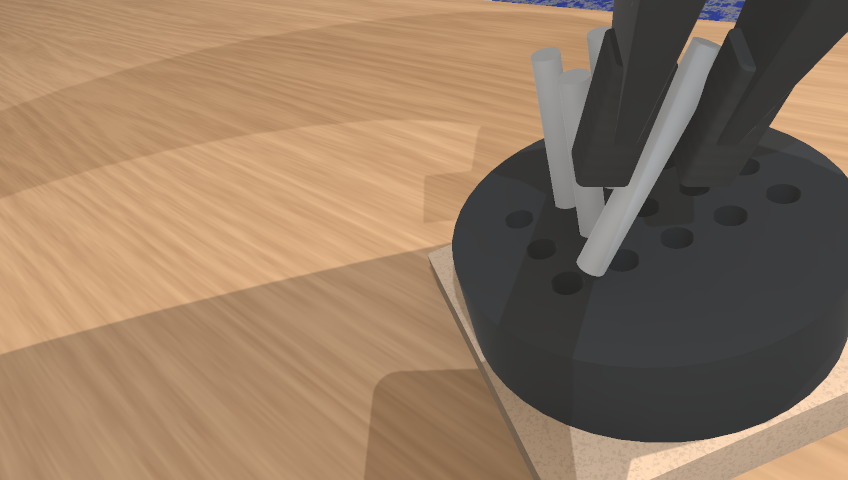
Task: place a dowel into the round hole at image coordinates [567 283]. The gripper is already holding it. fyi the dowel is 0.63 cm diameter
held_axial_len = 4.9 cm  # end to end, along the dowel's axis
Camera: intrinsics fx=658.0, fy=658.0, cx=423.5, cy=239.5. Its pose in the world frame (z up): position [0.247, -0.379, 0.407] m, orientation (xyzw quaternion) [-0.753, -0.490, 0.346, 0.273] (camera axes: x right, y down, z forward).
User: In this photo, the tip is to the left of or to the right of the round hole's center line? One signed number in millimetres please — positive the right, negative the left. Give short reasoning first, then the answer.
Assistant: Tip at (590, 266), round hole at (567, 283)
Gap along the axis ≈ 3.4 mm
Pushed straight in, it lands at (592, 278)
Its miss has a component of 25.2 px to the right
Scale that way ≈ 4.79 px/mm
Offset = 25.2 / 4.79 = 5.3 mm
=> 5.3
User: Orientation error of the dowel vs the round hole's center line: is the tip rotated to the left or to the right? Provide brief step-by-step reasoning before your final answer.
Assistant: Tip at (590, 266)
30 mm back along its center line: (657, 142)
If it were straight, that would be at (574, 147)
The difference has a component of 85.8 px to the right
At about 5.68 px/mm, that's 85.8 / 5.68 = 15.1 mm
Its back end leans asin(15.1 / 30) = 30° that way, so its tip points to the left
=> Left
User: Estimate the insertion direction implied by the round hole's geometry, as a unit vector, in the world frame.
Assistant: [0.00, 0.00, -1.00]
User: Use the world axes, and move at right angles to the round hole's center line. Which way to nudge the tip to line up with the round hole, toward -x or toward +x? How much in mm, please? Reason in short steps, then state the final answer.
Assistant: Move to the right ≈ -5.3 mm, along [0.36, 0.93, 0.00]
Move further from the camera ≈ -0.4 mm, along [-0.93, 0.36, 0.00]
x: -5.3 × 0.36 + -0.4 × -0.93 = -1.5 mm
=> 1.5 mm -x
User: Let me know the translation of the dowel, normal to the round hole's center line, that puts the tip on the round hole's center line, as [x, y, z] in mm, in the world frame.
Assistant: [-1.6, -5.0, 0.0]
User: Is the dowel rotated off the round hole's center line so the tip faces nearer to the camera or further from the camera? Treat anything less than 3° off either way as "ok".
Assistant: Nearer
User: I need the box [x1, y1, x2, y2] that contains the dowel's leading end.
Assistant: [576, 257, 604, 276]
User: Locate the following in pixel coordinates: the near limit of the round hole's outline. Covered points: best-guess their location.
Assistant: (568, 294)
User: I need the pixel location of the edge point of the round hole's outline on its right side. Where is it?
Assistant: (584, 280)
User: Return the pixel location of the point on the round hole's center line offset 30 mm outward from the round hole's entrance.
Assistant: (548, 169)
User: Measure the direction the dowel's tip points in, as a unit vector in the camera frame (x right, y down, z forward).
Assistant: [-0.28, 0.79, 0.54]
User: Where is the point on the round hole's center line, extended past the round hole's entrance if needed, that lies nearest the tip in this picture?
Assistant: (565, 271)
